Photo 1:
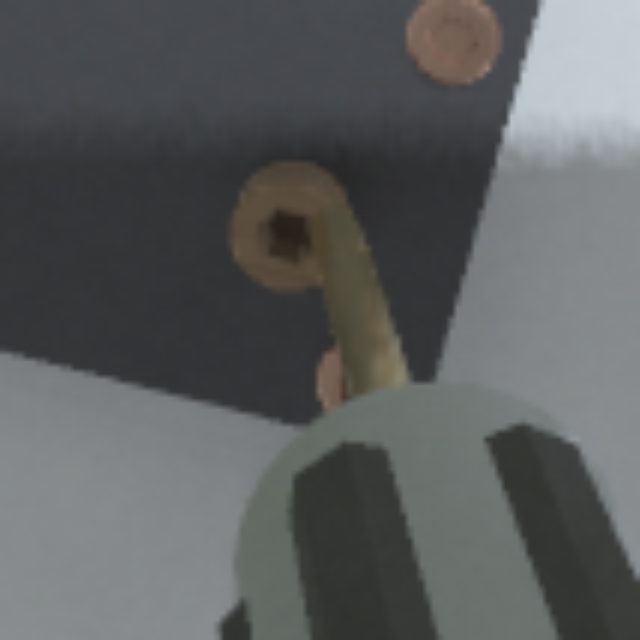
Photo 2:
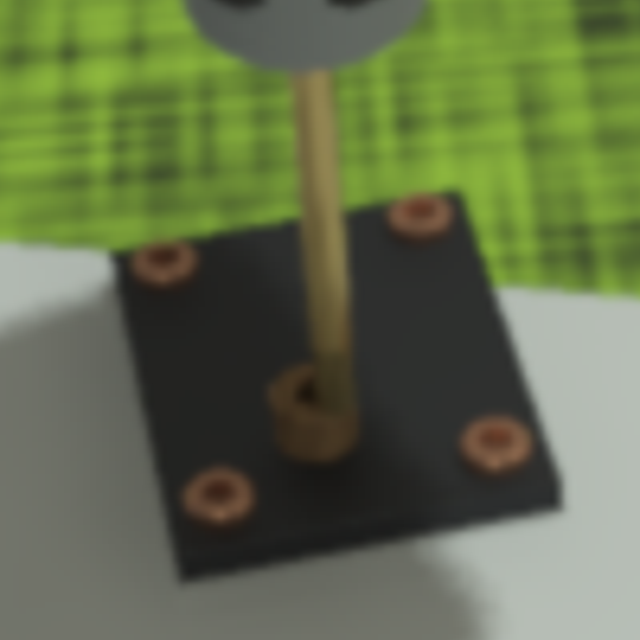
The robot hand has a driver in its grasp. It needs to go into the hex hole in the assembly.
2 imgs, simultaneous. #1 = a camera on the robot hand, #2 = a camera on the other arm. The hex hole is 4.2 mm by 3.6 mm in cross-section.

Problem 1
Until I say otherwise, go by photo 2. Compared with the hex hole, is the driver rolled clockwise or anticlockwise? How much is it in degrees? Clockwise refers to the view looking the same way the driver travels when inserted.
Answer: Unclear from this view: somewhere between 13° clockwise and 15° anticlockwise. A closer look or another angle would help.

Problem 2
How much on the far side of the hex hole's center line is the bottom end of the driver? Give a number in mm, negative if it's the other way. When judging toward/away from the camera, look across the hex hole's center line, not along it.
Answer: -3

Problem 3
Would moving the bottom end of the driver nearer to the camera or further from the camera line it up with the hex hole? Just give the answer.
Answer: Further

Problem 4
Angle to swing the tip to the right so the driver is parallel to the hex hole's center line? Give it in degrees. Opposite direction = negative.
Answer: 2

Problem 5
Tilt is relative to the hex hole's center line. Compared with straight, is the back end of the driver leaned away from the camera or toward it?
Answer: Toward the camera
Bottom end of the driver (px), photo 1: (333, 226)
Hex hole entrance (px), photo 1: (286, 237)
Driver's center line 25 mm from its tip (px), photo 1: (369, 352)
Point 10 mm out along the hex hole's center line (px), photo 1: (272, 280)
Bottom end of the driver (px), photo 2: (335, 403)
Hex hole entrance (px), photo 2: (311, 389)
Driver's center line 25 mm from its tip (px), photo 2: (322, 230)
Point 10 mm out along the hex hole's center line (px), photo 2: (301, 311)
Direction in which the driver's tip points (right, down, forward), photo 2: [0.00, 0.54, 0.84]
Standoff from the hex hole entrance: 0 mm
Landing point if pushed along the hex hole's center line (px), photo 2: (336, 406)
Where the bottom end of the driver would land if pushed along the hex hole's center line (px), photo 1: (334, 225)
